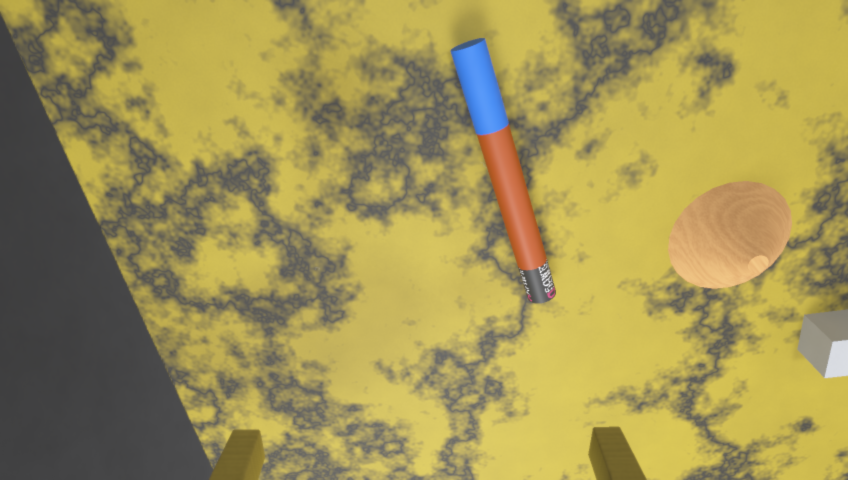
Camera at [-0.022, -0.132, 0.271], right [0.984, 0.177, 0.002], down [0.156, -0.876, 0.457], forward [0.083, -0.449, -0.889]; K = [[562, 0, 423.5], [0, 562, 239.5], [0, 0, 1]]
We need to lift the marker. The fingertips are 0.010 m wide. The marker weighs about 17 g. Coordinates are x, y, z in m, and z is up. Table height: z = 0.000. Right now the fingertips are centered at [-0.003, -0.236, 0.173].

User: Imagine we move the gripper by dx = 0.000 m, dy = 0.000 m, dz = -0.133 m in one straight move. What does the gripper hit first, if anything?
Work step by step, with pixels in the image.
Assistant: Path of the gripper's tip: [426, 443] to [424, 213]
Height above the table: 0.173 m to 0.040 m
Nothing is in the way.
Answer: Nothing
